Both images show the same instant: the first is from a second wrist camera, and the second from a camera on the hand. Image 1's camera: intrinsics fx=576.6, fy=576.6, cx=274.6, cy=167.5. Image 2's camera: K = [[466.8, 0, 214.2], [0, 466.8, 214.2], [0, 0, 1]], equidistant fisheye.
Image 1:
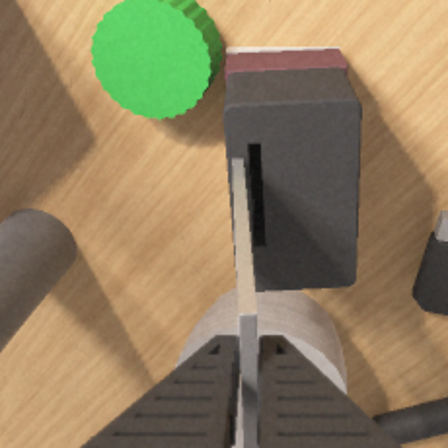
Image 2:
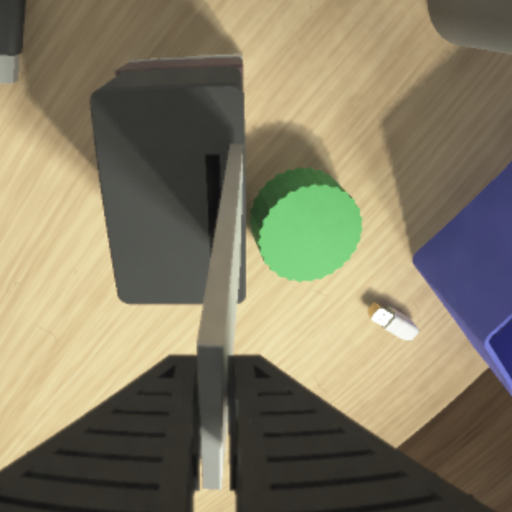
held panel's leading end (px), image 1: (239, 212)
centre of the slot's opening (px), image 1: (257, 197)
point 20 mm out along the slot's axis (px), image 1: (257, 229)
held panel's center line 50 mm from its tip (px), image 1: (245, 305)
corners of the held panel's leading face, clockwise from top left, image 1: (232, 158), (243, 158), (246, 261), (235, 261)
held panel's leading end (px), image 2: (235, 207)
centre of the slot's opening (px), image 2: (215, 217)
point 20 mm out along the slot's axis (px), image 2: (212, 250)
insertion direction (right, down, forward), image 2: [0.04, -0.43, 0.90]
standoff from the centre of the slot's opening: 2.0 mm
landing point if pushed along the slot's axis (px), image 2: (235, 204)
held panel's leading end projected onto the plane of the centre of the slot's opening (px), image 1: (239, 209)

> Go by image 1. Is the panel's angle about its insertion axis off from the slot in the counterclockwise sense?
No.

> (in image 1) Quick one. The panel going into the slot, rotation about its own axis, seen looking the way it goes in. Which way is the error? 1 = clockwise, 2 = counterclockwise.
1

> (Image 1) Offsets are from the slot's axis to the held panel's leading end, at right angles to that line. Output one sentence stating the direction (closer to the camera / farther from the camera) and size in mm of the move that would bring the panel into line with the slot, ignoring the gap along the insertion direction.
Move it 4.5 mm closer to the camera.

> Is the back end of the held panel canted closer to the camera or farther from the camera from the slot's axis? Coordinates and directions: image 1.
closer

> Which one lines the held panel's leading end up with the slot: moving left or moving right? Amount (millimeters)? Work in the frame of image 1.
right, 5.9 mm

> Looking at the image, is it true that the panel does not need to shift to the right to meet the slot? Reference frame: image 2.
Yes
